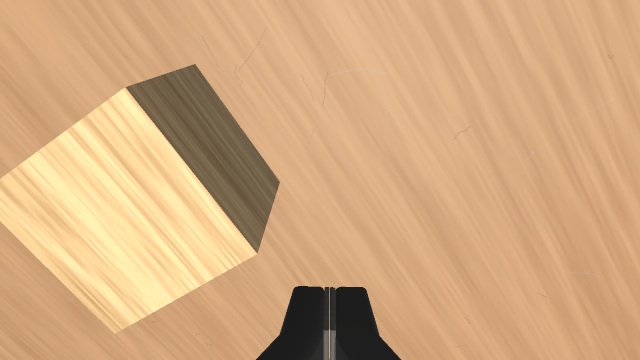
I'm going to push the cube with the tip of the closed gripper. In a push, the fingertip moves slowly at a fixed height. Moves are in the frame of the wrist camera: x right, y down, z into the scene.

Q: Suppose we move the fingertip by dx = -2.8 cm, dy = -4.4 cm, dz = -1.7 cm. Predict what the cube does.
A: It slides, and turns counterclockwise by about 35° (seen from above).
